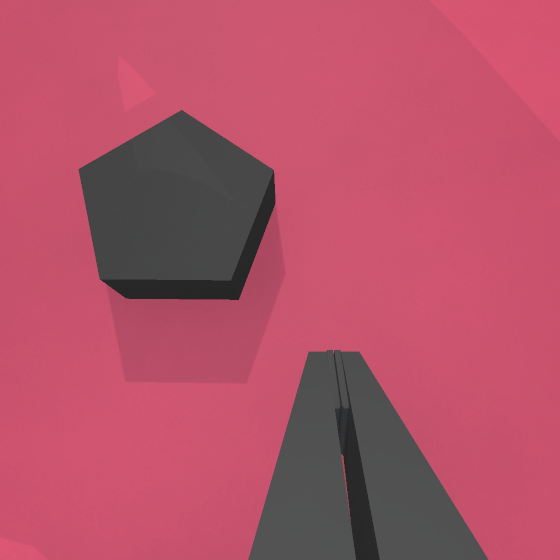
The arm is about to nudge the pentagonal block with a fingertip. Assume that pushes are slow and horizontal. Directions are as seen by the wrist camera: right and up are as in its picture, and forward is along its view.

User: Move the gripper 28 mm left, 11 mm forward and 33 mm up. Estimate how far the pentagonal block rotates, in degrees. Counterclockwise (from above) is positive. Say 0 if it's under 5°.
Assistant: 0

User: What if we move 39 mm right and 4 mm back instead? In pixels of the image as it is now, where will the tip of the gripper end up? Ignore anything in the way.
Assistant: (518, 378)

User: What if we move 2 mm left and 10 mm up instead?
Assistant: (321, 330)
